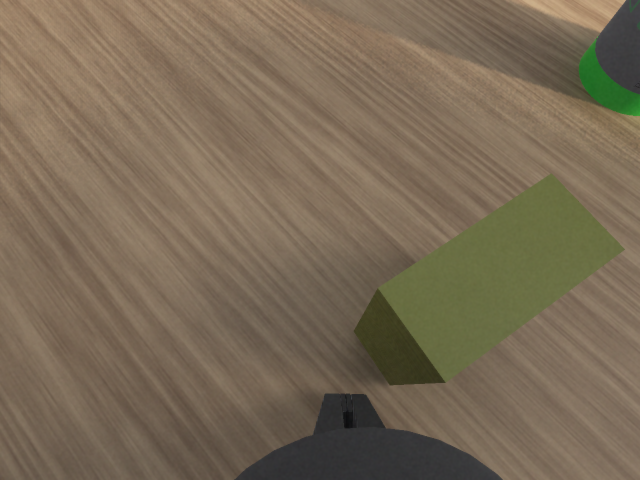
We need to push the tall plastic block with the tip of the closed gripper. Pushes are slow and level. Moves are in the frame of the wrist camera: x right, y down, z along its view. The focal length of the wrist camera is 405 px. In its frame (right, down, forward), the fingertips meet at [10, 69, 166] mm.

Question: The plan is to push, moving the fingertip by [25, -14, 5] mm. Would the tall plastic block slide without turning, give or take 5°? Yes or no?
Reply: No
